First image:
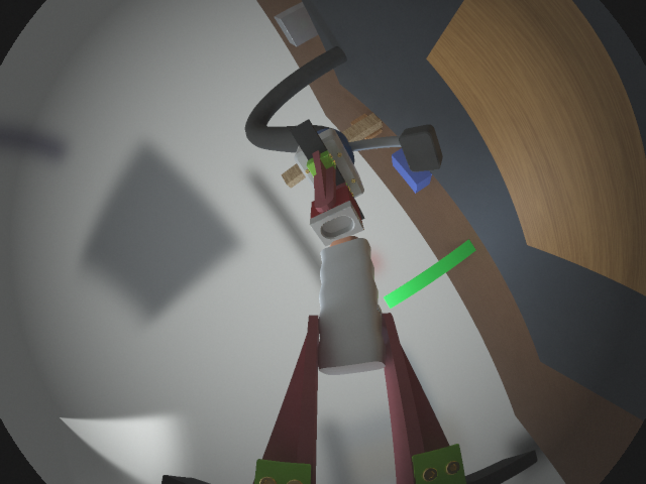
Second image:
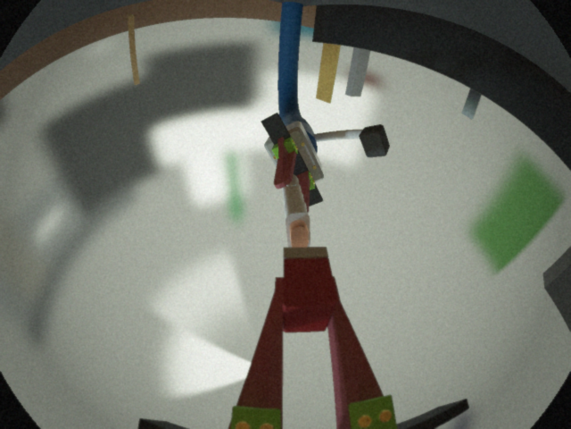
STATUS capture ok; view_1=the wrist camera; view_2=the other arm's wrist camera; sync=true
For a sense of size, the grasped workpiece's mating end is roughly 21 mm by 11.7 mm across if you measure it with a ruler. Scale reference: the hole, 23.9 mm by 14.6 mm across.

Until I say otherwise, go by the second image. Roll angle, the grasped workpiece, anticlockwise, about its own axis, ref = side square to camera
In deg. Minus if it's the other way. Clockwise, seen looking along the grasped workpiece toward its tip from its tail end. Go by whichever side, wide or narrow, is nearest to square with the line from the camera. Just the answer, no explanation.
5
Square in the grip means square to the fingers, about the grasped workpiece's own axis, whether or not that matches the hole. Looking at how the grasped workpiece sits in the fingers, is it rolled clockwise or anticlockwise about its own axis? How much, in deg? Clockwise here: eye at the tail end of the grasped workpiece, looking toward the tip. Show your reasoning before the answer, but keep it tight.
Across its tip, its midline runs from x=291, y=240 to x=308, y=238
Square in the fingers, that would run from x=292, y=242 to x=307, y=235
So it's rolled about 23° anticlockwise
=> Anticlockwise, 23 degrees
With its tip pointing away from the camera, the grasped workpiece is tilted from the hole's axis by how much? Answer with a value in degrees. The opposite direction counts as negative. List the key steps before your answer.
Tip at x=299, y=239
50 mm back along its center line: x=292, y=202
If it were straight, that would be at x=296, y=199
The difference has a component of 2.4 px further from the camera
At about 1.01 px/mm, that's 2.4 / 1.01 = 2.4 mm
Its tail end leans asin(2.4 / 50) = 3° that way, so its tip points nearer to the camera
=> -3
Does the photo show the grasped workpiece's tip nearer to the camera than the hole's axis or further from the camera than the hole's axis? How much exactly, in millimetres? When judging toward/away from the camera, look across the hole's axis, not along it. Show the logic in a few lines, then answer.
The second image: tip at x=299, y=239, hole at x=303, y=266
The first image: tip at x=345, y=244, hole at x=337, y=227
Let g be the gap along the axis, d the offset away from the second image's camera, and s the offset to the right in the second image
s ≈ -0.9 mm
In the second image it looks 17.6 mm out along the axis: 0.76 g - 0.65 d = 17.6
In the first image it looks 4.2 mm across the axis (right is positive): -0.96 d - 0.29 s = 4.2
Solving: g = 19.6 mm, d = -4.1 mm
=> Nearer, 4.1 mm
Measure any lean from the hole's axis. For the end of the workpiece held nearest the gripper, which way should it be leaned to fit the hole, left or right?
right
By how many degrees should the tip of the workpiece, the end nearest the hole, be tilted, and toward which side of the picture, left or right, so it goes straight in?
4° to the left
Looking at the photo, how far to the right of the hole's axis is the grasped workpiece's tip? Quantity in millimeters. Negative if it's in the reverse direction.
-0.9
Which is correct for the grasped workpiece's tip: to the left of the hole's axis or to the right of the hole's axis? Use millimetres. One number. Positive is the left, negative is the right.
0.9
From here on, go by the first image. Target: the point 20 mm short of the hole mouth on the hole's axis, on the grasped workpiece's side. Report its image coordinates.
x=338, y=245
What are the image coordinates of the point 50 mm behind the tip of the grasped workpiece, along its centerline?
x=349, y=312
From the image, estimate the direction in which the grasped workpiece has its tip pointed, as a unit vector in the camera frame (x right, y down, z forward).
[0.02, -0.68, 0.73]
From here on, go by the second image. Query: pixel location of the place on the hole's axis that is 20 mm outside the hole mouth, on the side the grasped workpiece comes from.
x=301, y=243
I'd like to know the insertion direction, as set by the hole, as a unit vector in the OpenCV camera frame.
[0.00, 0.57, -0.82]
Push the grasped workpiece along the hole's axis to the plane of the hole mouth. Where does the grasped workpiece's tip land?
x=301, y=261
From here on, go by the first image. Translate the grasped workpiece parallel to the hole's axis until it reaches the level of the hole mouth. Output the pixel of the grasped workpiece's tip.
x=343, y=226
